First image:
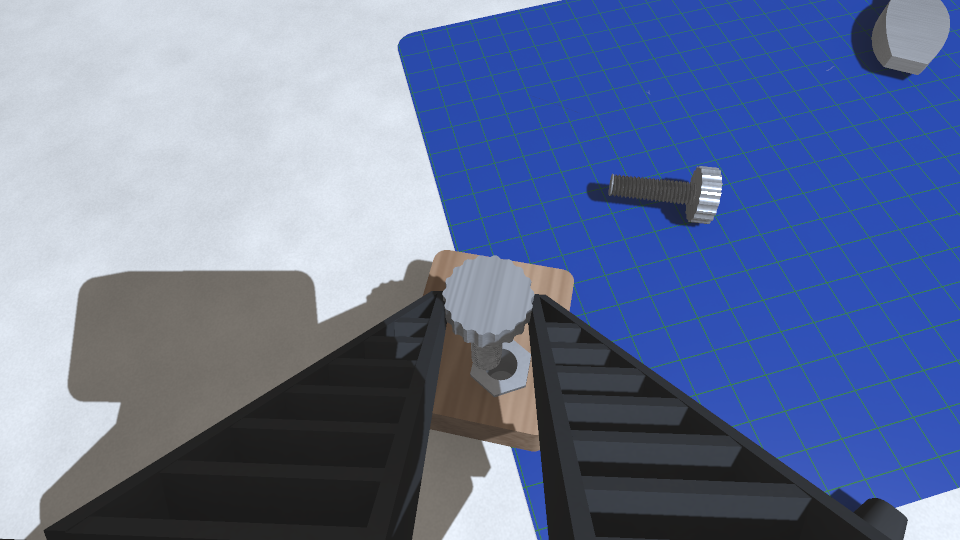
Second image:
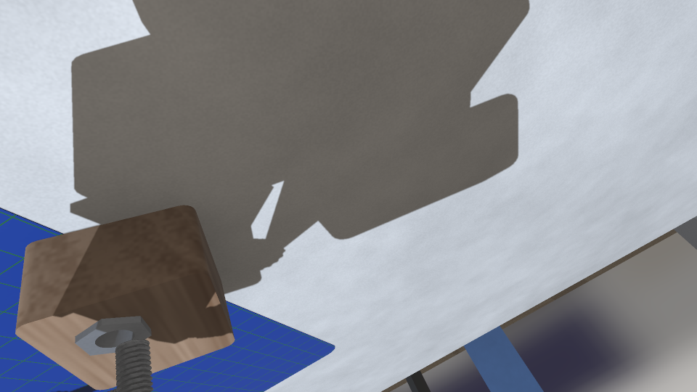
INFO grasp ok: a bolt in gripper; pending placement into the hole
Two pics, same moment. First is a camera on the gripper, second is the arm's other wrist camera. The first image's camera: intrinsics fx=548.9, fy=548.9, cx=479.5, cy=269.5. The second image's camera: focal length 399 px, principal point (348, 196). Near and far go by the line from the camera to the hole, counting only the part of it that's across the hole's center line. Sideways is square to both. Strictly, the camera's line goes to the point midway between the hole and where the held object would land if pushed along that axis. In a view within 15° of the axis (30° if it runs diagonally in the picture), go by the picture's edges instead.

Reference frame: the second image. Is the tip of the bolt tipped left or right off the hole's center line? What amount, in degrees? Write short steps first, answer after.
Tip at (132, 345)
10 mm back along its center line: (134, 385)
If it were straight, that would be at (135, 384)
The difference has a component of 0.5 px left
At about 4.85 px/mm, that's 0.5 / 4.85 = 0.1 mm
Its rear end leans asin(0.1 / 10) = 1° that way, so its tip points right
Final answer: 1 degree right
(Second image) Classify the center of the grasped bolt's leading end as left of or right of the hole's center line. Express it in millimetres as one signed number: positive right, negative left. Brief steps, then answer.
Tip at (132, 345), hole at (115, 339)
Gap along the axis ≈ 3.2 mm
Pushed straight in, it lands at (131, 333)
Its miss has a component of 17.0 px right
Scale that way ≈ 4.53 px/mm
Offset = 17.0 / 4.53 = 3.8 mm
Final answer: 3.8
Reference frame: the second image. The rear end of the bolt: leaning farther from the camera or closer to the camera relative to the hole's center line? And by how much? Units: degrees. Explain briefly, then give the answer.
If it were straight, the bolt would be seen about 64° from end-on
It's seen about 68° from end-on
Its rear end leans 68 - 64 = 4° farther from the camera, so its tip points closer to the camera
Final answer: 4 degrees farther
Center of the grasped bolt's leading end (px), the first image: (486, 356)
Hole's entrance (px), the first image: (500, 364)
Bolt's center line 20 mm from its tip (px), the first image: (487, 323)
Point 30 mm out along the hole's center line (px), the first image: (499, 320)
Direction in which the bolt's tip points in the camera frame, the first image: [0.00, 0.52, 0.85]
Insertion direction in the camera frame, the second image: [-0.38, -0.71, 0.59]
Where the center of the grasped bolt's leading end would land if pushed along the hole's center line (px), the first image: (486, 360)
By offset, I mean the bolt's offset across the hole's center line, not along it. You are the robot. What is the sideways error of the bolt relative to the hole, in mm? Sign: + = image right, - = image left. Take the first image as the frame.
-3.7 mm
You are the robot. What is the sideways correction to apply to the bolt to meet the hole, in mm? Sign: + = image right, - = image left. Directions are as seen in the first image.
+3.7 mm
